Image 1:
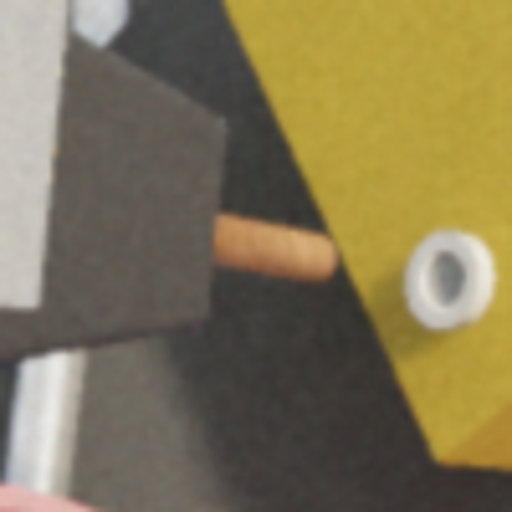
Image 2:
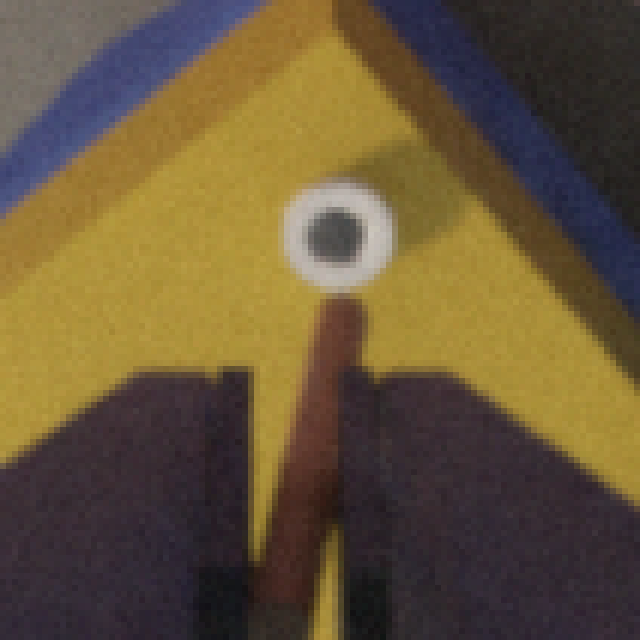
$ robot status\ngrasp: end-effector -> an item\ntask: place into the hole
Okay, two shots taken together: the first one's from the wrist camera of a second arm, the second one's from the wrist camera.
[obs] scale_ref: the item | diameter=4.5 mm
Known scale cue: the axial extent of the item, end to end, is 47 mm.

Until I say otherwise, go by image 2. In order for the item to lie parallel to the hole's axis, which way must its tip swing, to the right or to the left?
Left
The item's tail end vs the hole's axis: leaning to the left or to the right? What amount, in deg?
6.1° left
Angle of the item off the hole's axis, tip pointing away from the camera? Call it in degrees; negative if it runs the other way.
-0.2
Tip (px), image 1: [317, 259]
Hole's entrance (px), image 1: [442, 280]
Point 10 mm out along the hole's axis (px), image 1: [378, 268]
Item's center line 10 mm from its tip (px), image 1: [253, 246]
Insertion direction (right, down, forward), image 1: [0.61, 0.03, 0.79]
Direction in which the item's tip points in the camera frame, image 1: [0.52, 0.02, 0.85]
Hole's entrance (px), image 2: [338, 237]
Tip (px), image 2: [342, 318]
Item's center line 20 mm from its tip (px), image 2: [319, 429]
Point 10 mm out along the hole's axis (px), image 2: [340, 278]
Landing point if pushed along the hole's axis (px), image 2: [338, 236]
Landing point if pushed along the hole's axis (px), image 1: [442, 281]
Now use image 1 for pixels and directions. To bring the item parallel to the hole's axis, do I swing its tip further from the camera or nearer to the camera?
Nearer
